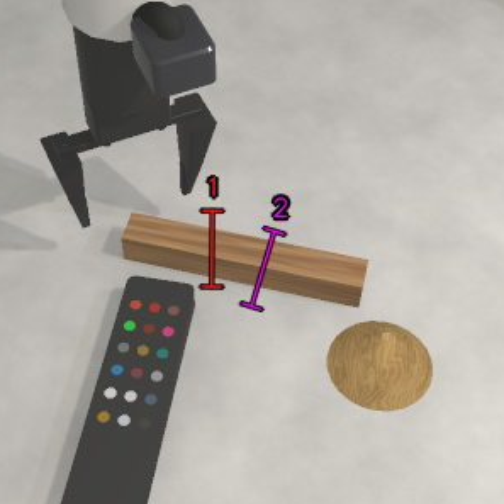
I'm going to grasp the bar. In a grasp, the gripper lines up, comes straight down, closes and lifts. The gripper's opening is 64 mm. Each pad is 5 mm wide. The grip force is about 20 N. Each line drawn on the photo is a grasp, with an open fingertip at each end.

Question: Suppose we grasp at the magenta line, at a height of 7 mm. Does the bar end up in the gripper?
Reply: Yes.
